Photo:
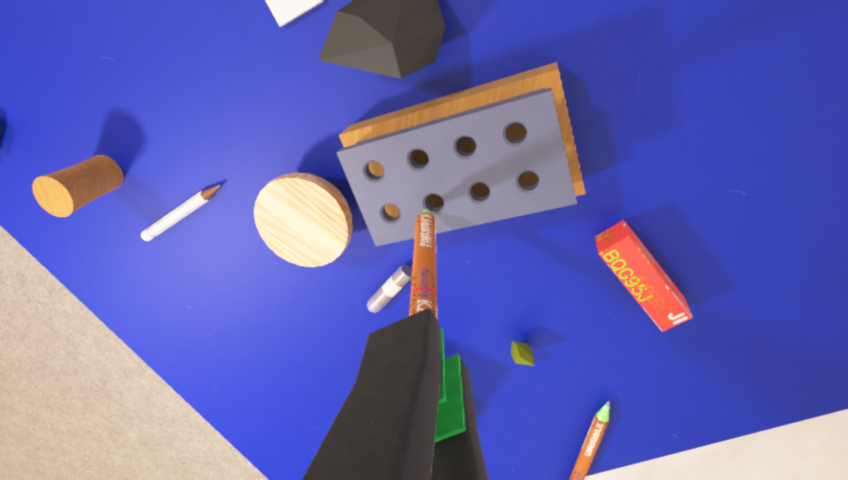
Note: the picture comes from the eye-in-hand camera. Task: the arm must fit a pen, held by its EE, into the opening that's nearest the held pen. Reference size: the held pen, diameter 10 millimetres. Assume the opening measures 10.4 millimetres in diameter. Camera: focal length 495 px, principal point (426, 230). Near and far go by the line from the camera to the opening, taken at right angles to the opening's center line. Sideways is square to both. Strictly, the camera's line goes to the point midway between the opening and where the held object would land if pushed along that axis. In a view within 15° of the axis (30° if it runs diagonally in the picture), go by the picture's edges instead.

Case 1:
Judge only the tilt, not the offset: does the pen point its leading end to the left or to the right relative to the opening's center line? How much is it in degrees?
9° left
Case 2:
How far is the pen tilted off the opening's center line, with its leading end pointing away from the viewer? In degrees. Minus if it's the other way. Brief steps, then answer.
If it were straight, the pen would be seen about 28° from end-on
It's seen about 22° from end-on
Its rear end leans 28 - 22 = 6° toward the viewer, so its leading end points away from the viewer
Answer: 6
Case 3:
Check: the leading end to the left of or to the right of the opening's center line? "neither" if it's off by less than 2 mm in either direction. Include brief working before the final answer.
Leading end at (426, 209), opening at (433, 203)
Gap along the axis ≈ 2.8 mm
Pushed straight in, it lands at (427, 207)
Its miss has a component of 4.8 px to the left
Scale that way ≈ 1.87 px/mm
Offset = 4.8 / 1.87 = 2.6 mm
Answer: left
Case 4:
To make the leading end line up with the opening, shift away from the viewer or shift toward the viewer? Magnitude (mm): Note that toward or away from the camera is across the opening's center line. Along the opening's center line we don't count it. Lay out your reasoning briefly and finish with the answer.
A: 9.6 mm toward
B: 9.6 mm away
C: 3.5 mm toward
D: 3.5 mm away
Leading end at (426, 209), opening at (433, 203)
Gap along the axis ≈ 2.8 mm
Pushed straight in, it lands at (427, 207)
Its miss has a component of 5.8 px away from the viewer
Scale that way ≈ 1.67 px/mm
Offset = 5.8 / 1.67 = 3.5 mm
Answer: C
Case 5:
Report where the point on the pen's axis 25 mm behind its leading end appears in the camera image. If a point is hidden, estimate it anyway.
(425, 228)
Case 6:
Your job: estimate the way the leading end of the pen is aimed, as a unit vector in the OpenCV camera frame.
[0.01, -0.42, 0.91]
